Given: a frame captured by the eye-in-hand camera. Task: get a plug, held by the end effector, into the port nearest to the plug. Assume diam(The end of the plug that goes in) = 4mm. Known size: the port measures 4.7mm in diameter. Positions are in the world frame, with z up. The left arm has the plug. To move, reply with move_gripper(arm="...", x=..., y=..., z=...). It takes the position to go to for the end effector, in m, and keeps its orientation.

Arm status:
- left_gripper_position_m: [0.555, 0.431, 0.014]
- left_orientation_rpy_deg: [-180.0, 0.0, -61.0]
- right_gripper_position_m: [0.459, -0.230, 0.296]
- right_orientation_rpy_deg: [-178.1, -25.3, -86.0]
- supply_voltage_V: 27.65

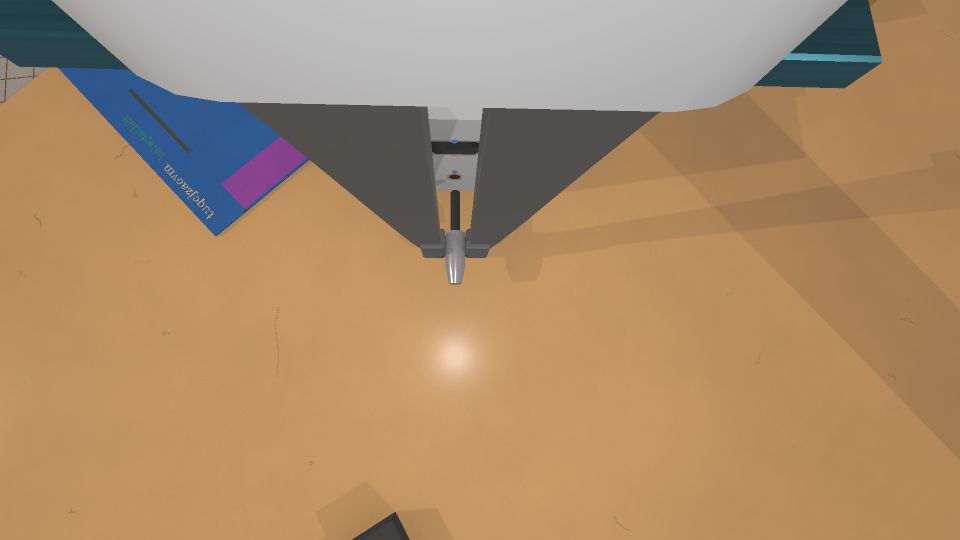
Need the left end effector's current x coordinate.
0.555
